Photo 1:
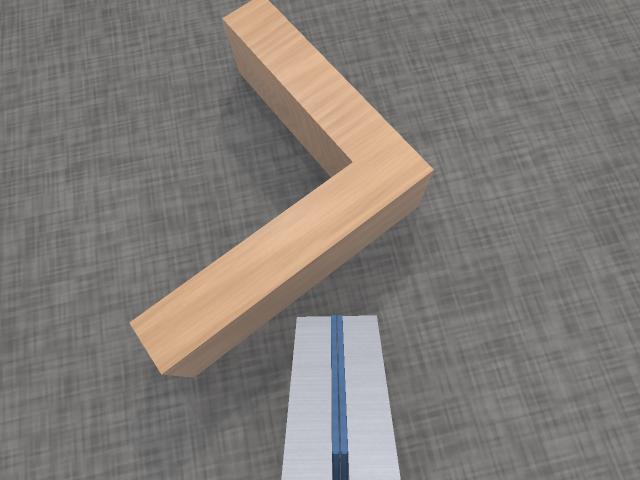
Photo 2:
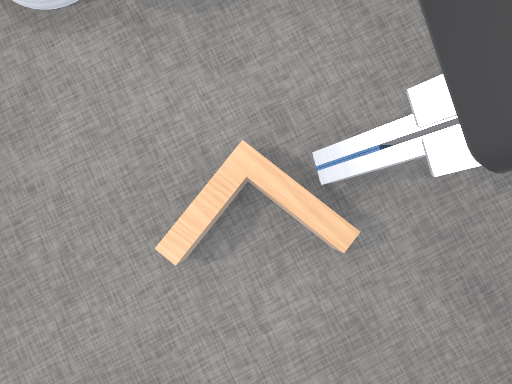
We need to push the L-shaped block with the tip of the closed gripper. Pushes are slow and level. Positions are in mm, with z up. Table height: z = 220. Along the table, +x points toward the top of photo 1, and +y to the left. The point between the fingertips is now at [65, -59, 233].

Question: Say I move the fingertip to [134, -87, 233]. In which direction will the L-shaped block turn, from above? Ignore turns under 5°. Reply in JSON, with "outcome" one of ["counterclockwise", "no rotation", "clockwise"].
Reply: {"outcome": "counterclockwise"}

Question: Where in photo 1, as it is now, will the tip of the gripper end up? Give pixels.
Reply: [426, 115]

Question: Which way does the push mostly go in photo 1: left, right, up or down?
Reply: up

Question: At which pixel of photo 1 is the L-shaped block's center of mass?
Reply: [299, 183]
